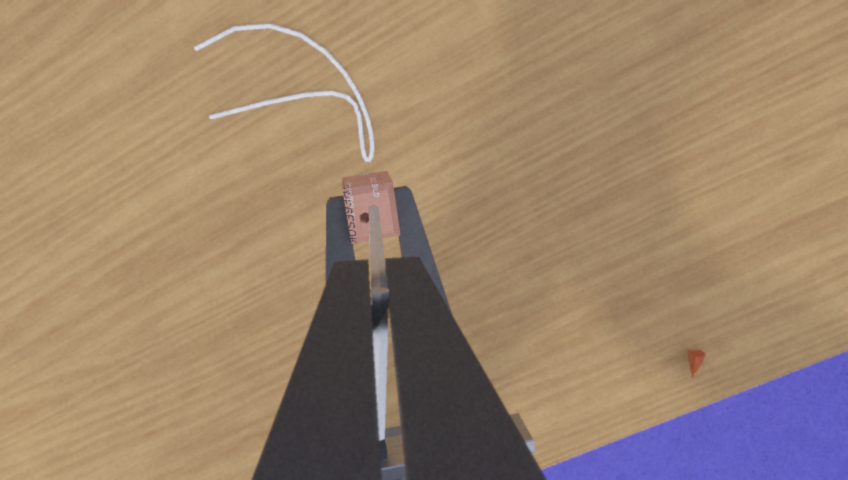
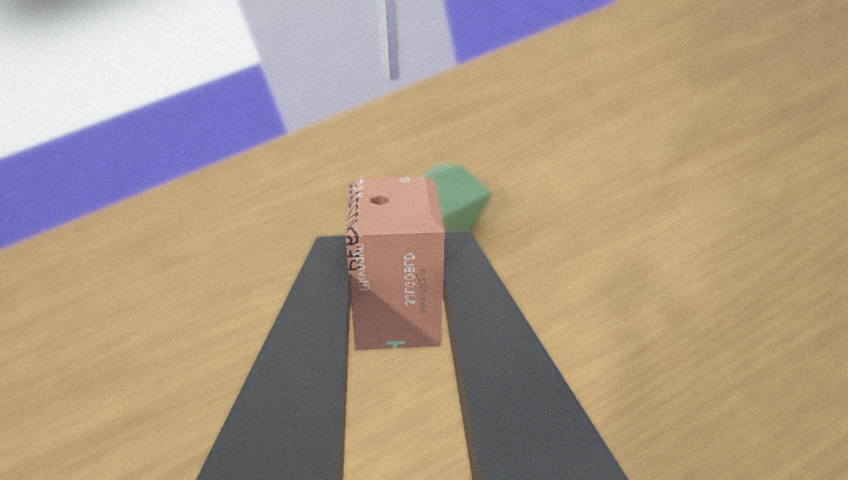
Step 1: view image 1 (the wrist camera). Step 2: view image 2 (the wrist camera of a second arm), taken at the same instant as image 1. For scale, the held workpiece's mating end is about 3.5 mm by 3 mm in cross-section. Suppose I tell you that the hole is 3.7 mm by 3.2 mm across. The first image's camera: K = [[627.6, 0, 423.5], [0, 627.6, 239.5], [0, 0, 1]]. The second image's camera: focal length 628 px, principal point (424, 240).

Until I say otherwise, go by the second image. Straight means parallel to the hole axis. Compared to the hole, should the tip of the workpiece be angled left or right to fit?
Left.
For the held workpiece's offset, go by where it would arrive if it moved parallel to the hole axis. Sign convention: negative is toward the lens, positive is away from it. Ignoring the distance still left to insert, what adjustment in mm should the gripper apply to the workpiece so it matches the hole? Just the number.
-6.6
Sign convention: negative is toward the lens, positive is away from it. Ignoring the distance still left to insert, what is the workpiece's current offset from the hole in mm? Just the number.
6.6
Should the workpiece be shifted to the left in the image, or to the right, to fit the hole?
It should be shifted to the left.
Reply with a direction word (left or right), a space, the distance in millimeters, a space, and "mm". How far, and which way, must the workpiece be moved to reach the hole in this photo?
left 2.8 mm
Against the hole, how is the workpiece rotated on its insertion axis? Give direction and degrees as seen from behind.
Clockwise 10°
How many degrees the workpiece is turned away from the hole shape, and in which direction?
10° clockwise
